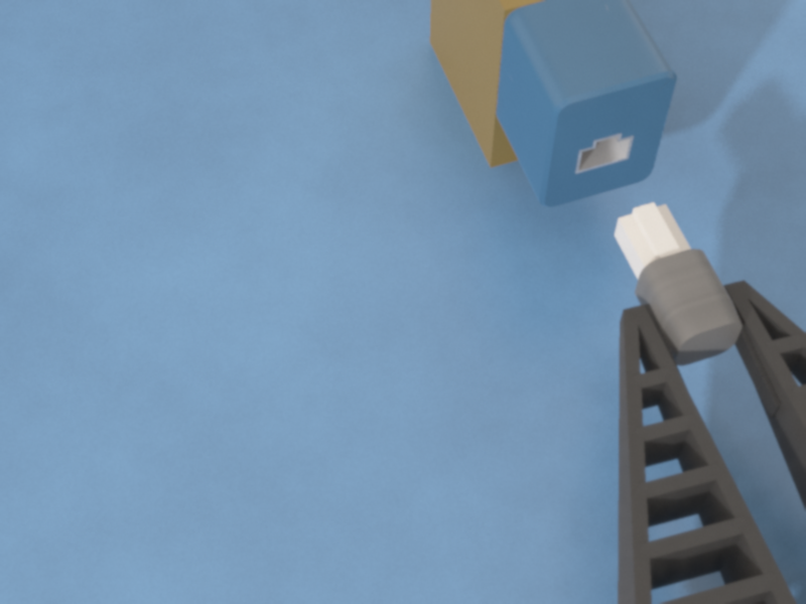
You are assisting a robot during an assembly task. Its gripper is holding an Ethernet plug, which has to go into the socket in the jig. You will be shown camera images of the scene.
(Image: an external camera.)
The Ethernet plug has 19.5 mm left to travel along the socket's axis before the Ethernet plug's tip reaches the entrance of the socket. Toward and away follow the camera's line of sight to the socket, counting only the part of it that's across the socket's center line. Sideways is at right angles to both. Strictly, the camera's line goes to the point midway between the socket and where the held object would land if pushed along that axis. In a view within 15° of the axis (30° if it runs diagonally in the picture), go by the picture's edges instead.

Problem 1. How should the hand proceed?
It's lined up and straight, so guide it straight in.
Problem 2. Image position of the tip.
(639, 219)
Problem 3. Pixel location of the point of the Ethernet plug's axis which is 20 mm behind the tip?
(678, 289)
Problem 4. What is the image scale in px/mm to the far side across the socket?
2.3
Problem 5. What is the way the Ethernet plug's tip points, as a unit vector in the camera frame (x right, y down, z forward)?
[-0.33, -0.80, 0.50]
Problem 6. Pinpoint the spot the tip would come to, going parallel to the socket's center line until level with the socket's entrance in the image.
(604, 154)
